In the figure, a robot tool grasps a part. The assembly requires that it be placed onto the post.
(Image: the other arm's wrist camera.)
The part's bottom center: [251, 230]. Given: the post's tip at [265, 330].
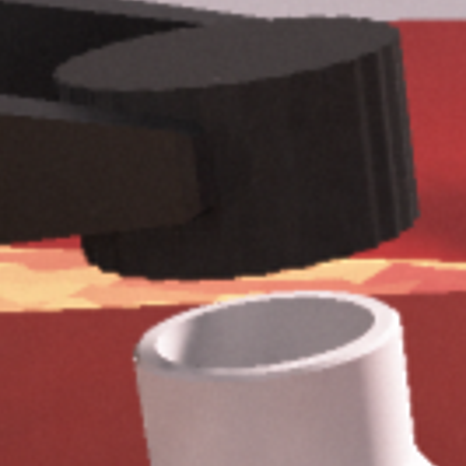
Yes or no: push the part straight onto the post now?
Yes. It's lined up and straight, so push it straight on.
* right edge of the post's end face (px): [393, 313]
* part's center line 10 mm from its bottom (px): [238, 136]
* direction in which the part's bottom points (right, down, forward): [0.11, 0.93, 0.35]
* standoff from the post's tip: 0.0110 m
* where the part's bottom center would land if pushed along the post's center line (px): [265, 331]
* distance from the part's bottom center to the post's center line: 0.0000 m
